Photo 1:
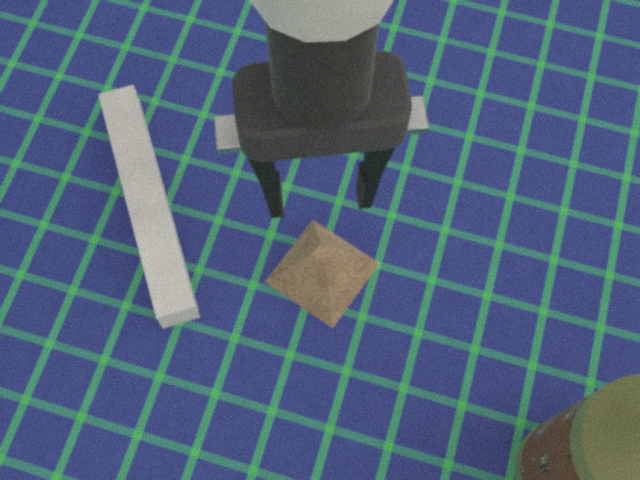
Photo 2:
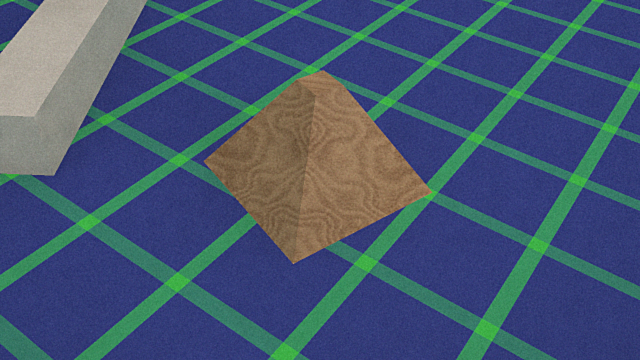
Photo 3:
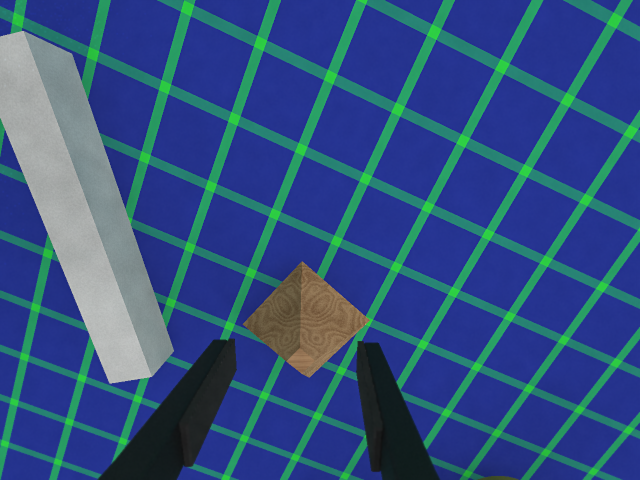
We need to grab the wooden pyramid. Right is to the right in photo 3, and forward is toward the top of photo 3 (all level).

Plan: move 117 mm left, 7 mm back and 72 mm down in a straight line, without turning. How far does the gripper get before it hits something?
About 75 mm
